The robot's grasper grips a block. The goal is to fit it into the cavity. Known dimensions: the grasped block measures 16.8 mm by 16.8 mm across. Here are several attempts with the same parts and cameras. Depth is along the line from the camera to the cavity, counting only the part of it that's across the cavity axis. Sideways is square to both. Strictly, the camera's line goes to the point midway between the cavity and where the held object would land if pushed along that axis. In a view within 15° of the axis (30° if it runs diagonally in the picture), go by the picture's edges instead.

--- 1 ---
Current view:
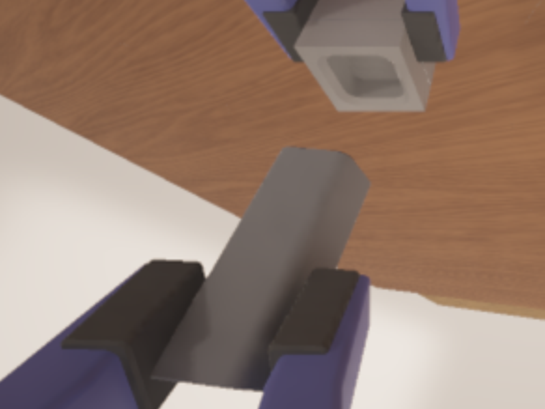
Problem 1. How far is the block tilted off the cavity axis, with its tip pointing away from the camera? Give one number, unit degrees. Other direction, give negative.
-3
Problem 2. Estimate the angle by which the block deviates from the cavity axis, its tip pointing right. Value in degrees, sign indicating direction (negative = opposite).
+5
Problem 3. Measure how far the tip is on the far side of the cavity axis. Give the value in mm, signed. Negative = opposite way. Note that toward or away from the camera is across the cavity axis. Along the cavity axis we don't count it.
-2.0
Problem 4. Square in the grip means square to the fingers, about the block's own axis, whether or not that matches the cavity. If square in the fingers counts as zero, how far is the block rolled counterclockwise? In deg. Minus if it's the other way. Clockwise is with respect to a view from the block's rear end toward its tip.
+12
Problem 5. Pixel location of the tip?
[329, 166]

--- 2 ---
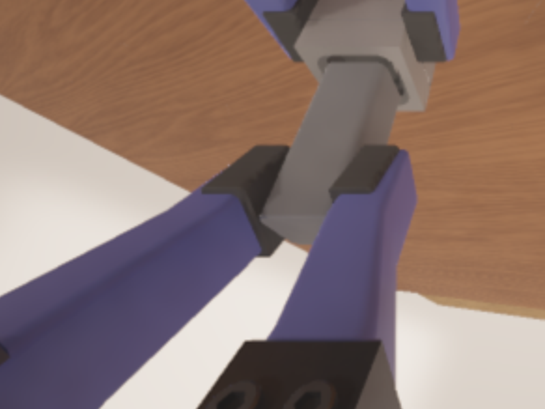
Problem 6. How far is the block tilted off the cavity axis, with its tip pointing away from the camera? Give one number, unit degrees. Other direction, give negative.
0
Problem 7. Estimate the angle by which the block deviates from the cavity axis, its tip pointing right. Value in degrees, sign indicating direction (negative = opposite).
0
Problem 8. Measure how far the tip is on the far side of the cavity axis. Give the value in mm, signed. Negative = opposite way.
-0.2
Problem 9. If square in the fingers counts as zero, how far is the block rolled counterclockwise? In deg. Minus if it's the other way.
0
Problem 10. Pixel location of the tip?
[365, 82]

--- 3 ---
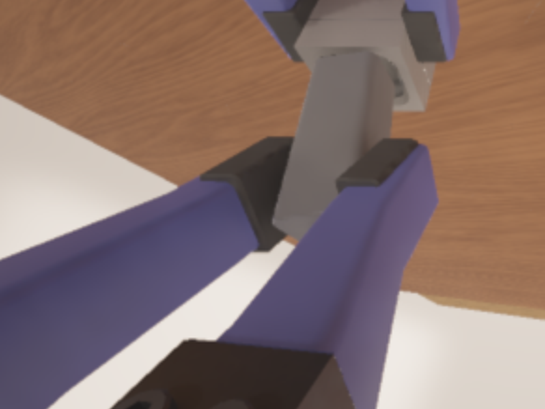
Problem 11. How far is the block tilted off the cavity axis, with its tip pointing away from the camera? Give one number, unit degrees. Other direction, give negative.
+5
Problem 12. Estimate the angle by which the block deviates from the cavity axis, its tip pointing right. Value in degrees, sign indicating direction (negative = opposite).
-7
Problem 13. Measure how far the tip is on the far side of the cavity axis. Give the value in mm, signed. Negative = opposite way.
-4.5
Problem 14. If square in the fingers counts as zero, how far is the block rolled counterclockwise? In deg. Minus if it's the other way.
-4
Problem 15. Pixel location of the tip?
[357, 75]

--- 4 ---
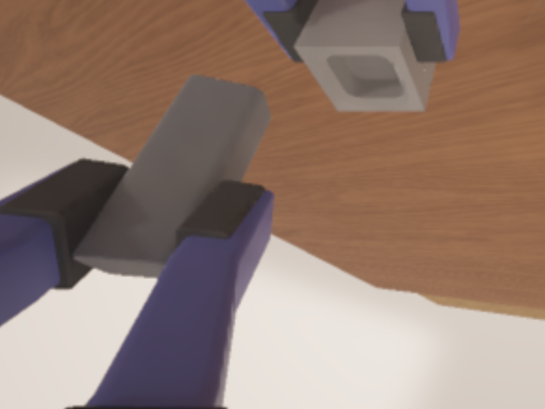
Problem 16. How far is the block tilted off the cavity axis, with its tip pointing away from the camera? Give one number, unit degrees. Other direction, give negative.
-2
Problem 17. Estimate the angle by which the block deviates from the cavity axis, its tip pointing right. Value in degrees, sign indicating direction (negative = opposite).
-1
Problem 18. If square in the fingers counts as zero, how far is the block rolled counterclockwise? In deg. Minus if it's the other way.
0
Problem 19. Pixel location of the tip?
[233, 98]

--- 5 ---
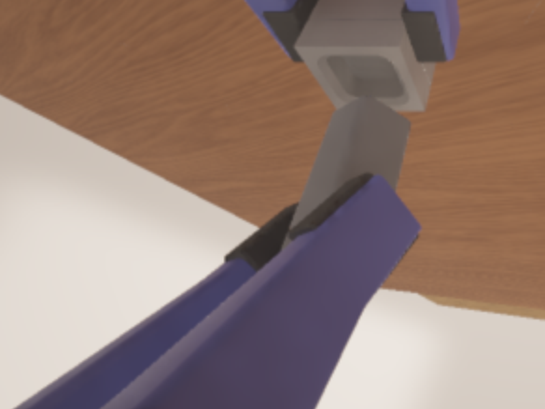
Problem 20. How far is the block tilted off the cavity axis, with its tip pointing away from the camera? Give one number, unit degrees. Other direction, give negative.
0
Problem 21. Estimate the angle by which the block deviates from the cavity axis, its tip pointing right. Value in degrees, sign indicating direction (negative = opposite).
-1
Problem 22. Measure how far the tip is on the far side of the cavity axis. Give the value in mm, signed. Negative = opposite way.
+2.7
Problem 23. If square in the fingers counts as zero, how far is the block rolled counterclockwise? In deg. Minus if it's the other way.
0
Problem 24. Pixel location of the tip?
[373, 118]

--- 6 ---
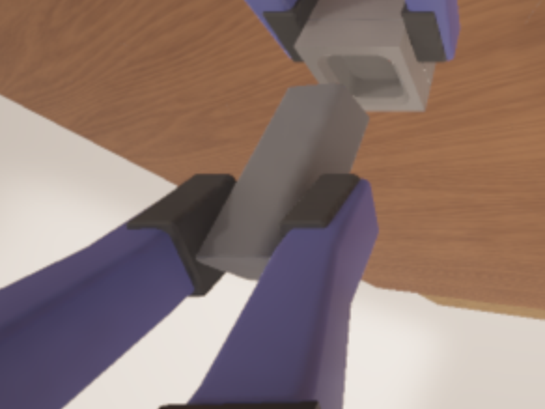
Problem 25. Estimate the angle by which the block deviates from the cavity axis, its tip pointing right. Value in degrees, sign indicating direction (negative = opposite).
+2
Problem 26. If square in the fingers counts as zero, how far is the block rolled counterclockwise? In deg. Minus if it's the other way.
+11
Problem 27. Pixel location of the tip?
[330, 104]

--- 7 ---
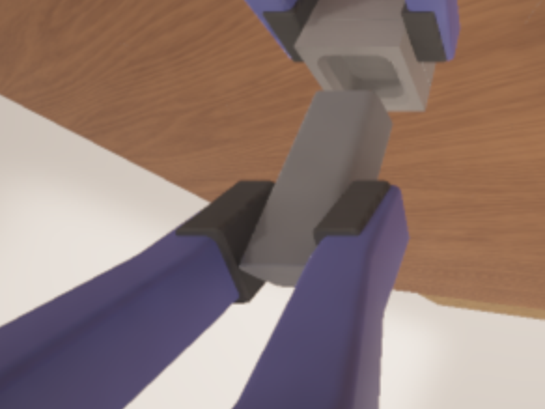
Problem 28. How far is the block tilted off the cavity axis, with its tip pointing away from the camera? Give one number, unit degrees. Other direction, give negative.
0
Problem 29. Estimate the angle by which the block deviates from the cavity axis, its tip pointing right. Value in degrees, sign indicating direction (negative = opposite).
0
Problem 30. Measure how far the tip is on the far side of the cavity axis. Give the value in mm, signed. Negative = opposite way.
0.0
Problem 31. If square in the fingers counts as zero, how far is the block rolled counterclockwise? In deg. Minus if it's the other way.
0
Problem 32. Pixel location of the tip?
[356, 109]

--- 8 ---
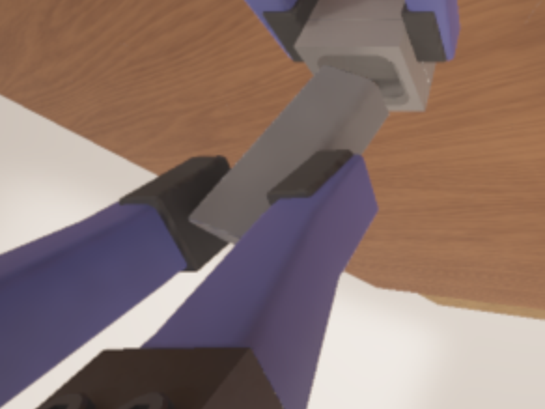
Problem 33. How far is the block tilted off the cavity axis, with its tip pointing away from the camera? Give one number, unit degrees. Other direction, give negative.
-10
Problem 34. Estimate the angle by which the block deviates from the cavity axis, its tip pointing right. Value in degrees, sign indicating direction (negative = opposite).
+15
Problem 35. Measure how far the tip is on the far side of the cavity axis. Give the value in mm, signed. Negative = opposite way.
-2.0
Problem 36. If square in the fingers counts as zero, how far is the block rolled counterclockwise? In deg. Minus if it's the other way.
-10
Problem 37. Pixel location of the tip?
[357, 91]
